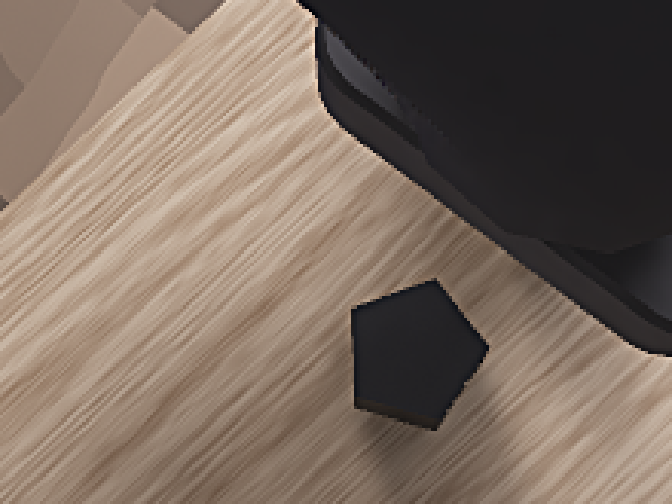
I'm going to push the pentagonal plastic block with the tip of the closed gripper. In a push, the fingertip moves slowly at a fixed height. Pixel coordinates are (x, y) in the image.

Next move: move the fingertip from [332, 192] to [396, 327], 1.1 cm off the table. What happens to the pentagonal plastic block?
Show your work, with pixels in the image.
In the image, it goes mostly down.
The center of mass is at [412, 357].
The push's line passes through the center of mass.
Pushing down, through the center of mass, slides it with almost no turn.
Answer: It slides along with almost no turn.
